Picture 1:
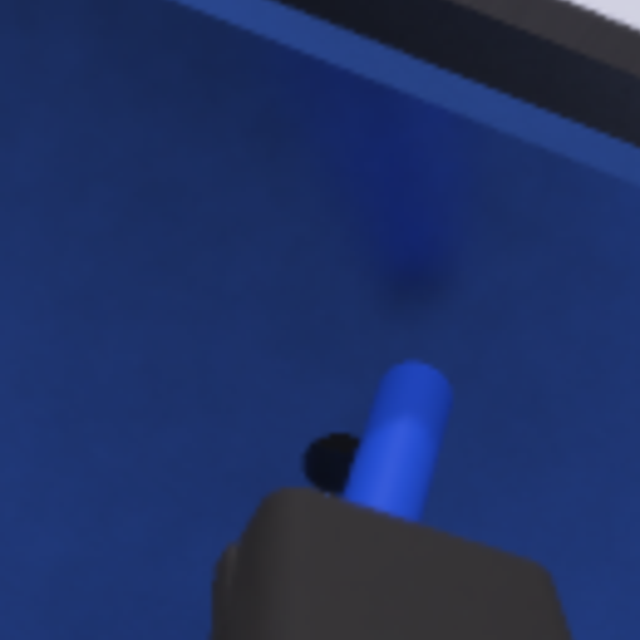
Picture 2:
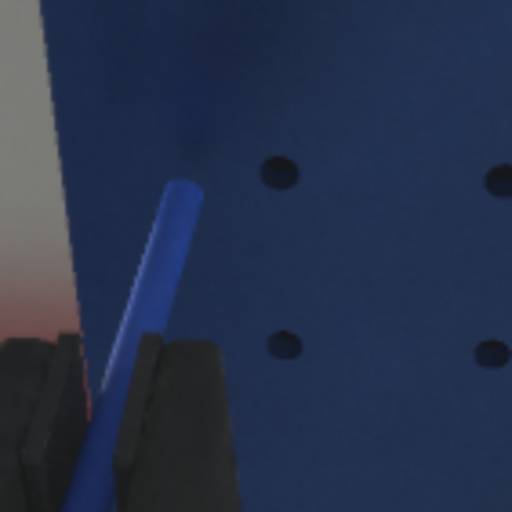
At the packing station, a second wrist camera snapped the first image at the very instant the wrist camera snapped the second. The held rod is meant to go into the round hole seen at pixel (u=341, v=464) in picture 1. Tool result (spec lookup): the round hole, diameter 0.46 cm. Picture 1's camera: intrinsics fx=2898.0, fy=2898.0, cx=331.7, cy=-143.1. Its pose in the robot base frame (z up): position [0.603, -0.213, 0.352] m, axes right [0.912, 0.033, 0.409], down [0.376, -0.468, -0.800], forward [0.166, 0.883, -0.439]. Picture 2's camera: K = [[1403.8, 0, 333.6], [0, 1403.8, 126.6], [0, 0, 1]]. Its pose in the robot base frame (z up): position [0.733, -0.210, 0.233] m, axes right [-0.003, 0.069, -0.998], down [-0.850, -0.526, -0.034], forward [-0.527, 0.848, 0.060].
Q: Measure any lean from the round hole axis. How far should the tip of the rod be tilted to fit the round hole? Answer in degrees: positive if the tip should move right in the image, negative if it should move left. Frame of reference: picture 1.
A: -8.3°

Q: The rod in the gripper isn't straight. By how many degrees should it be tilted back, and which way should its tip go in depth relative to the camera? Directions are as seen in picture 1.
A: 8.4°, tip toward the camera

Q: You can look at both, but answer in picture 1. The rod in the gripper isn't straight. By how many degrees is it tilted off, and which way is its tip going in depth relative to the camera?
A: 8.4°, tip away from the camera

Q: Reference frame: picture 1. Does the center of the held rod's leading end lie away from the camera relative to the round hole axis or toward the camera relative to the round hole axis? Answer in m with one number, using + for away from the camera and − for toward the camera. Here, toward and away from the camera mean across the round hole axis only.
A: -0.009

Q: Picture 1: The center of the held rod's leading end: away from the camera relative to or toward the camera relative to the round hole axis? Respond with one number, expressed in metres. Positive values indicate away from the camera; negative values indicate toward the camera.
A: -0.009

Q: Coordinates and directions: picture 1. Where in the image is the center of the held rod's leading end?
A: (415, 393)

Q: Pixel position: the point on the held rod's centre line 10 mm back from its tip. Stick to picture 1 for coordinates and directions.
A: (387, 488)

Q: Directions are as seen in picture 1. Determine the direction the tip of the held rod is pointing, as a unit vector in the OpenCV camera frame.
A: [0.17, -0.33, 0.93]

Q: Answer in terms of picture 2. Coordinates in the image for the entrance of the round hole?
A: (279, 173)

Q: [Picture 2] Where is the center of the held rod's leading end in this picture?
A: (185, 191)

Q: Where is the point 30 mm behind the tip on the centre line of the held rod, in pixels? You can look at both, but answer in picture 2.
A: (115, 415)

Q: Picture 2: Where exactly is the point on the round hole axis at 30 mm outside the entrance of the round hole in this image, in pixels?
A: (247, 349)

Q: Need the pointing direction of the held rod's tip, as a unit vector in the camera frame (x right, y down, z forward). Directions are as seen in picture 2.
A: [0.14, -0.67, 0.73]

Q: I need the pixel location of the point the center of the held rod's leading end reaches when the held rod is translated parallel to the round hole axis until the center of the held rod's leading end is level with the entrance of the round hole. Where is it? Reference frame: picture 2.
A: (191, 168)

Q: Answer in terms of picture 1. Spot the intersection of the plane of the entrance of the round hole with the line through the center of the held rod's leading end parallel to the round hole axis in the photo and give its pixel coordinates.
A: (416, 343)

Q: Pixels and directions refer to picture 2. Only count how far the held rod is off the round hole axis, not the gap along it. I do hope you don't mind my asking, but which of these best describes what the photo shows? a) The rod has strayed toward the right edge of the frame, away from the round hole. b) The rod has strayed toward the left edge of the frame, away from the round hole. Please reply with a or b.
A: b

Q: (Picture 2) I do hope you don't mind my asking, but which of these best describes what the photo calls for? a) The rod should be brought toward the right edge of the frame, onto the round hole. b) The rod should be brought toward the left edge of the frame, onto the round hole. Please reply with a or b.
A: a
